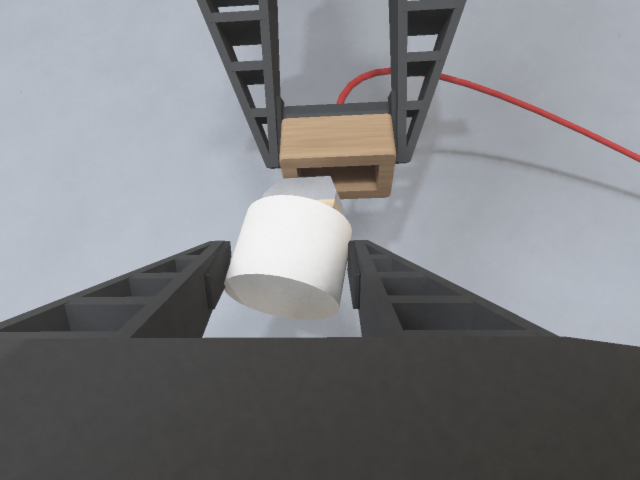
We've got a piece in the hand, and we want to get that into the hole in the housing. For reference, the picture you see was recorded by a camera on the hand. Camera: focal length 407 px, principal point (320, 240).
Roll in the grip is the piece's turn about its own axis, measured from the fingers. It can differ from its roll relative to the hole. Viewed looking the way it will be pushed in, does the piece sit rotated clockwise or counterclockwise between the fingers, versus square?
counterclockwise

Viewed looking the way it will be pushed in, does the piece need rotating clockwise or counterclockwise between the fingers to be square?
clockwise

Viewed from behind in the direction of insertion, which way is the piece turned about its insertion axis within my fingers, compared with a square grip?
Anticlockwise

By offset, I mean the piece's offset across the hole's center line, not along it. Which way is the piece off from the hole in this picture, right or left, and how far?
Left, 9.4 mm

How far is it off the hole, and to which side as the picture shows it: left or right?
9.4 mm to the left

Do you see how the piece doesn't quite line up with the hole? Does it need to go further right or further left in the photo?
It needs to go further right.

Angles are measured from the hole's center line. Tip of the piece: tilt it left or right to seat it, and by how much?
Left by 10°

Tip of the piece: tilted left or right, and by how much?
Right by 10°

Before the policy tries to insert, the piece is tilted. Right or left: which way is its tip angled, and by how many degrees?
Right, 10 degrees

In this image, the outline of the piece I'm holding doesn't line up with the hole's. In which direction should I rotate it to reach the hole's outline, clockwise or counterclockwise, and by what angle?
Clockwise, 14°.

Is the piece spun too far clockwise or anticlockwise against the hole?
anticlockwise
